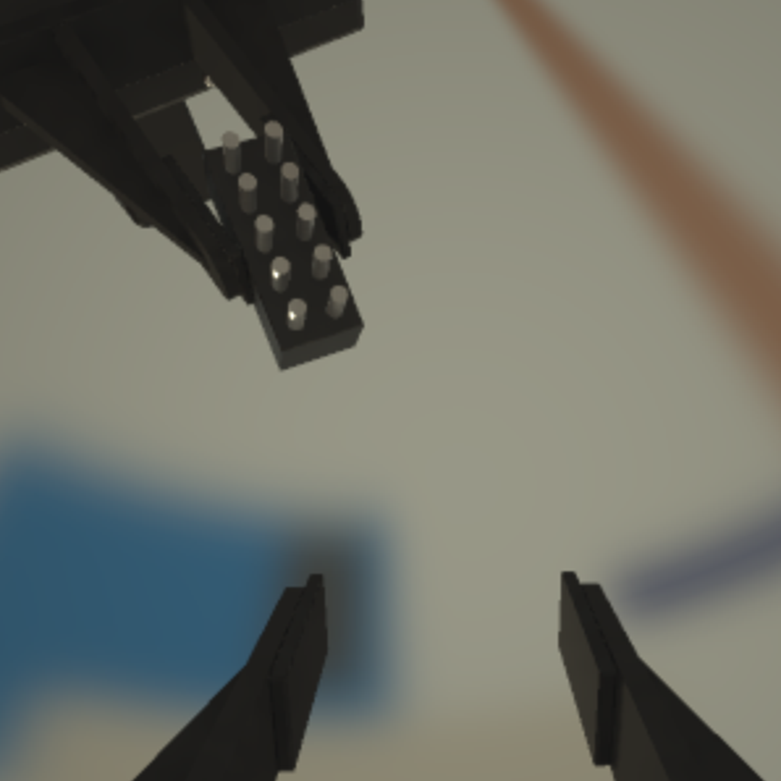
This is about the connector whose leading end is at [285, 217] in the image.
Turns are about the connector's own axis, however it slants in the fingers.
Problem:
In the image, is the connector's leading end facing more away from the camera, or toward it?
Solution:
Toward

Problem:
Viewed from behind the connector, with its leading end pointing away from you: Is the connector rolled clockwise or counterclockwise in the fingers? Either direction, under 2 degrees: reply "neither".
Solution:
Counterclockwise
